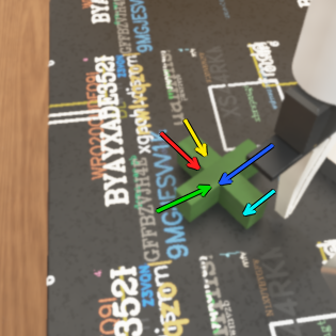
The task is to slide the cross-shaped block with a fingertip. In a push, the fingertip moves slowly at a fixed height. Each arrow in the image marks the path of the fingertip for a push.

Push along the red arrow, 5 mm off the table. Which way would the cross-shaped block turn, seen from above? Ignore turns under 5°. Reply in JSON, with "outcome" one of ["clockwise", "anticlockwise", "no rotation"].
{"outcome": "no rotation"}
